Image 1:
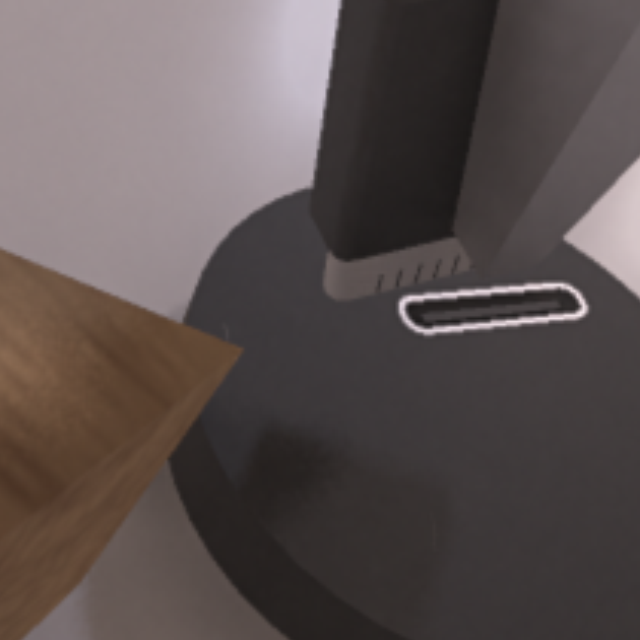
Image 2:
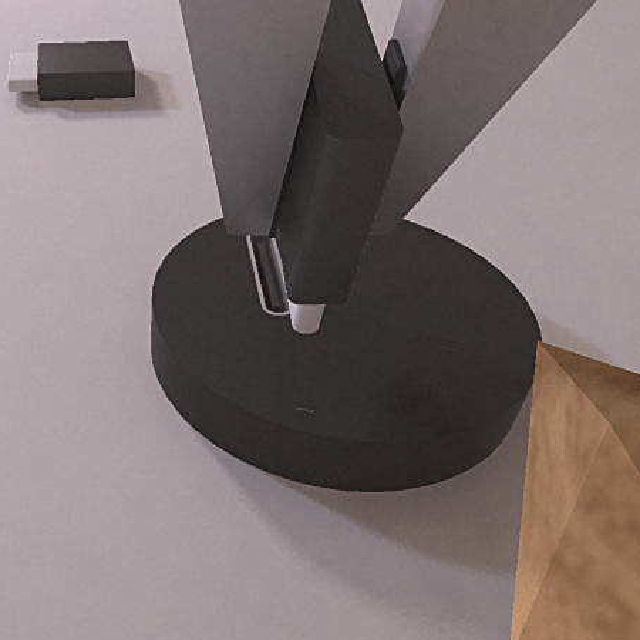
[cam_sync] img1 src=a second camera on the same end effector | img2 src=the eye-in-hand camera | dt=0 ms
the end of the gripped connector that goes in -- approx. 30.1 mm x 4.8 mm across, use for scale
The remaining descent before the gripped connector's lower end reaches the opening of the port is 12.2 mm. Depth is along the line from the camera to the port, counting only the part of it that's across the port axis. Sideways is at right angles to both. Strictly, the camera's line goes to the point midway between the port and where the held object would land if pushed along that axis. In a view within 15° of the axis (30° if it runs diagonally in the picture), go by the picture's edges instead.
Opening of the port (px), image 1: (495, 307)
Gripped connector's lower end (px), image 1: (434, 264)
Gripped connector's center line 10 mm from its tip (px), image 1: (450, 209)
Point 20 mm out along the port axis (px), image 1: (568, 208)
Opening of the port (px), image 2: (268, 270)
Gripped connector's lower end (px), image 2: (295, 270)
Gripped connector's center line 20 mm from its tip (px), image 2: (313, 194)
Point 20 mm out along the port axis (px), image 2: (280, 189)
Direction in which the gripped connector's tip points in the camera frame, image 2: [0.03, 0.57, 0.82]
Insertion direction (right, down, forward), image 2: [0.00, 0.76, 0.65]
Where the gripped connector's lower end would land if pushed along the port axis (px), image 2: (286, 320)
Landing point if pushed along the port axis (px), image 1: (395, 324)
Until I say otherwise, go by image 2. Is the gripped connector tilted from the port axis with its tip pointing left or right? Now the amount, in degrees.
2° left
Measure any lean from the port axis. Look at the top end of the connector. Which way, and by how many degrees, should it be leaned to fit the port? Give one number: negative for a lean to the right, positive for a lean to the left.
+2°
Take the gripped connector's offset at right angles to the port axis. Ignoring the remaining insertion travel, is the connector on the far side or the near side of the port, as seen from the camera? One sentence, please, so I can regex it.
It is on the near side.
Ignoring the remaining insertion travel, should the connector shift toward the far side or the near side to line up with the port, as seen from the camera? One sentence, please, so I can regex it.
It should shift toward the far side.
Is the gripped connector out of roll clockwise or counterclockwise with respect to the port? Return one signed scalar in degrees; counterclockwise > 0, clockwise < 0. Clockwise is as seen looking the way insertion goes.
0
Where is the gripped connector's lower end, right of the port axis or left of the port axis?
Right
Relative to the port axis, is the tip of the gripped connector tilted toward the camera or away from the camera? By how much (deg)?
14° away
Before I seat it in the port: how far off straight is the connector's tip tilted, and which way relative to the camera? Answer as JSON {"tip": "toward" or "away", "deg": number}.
{"tip": "away", "deg": 14}
